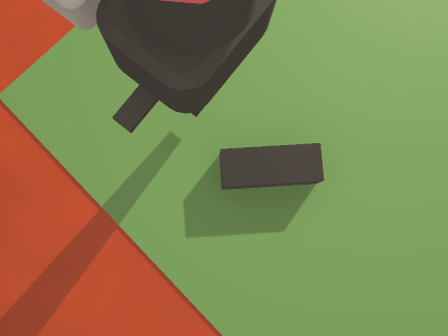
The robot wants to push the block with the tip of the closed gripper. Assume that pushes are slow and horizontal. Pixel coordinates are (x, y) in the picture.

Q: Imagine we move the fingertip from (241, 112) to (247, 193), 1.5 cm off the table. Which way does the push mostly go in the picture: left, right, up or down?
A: down

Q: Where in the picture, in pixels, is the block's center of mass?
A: (269, 166)

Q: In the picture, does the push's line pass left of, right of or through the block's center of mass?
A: Left of it

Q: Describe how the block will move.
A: It slides, and turns counterclockwise by about 50° (seen from above).
